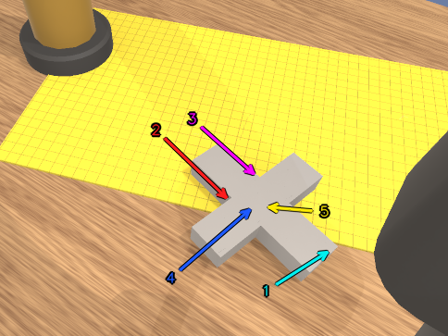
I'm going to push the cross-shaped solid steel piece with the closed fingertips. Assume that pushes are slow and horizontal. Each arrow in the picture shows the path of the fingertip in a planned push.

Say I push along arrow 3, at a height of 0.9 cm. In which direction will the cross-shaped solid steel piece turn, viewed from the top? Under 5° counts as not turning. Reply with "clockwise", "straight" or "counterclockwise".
straight
